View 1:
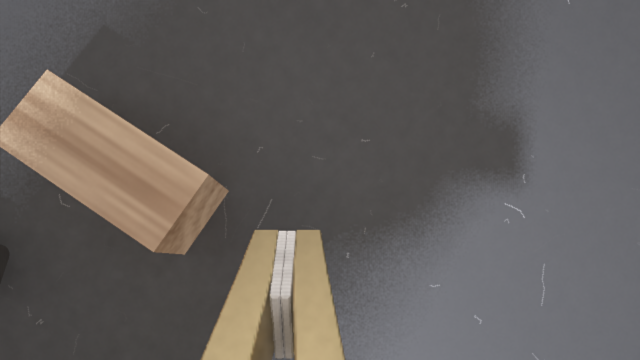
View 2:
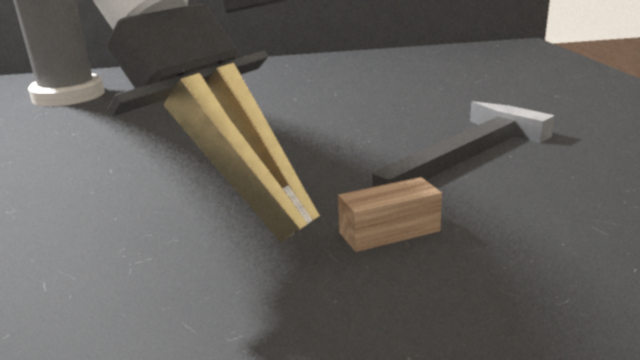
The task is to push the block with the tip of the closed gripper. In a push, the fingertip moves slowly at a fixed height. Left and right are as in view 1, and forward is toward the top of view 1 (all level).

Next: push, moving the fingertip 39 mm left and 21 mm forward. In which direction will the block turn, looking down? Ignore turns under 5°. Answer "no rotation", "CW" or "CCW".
no rotation

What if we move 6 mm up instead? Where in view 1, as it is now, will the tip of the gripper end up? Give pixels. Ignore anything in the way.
[287, 260]
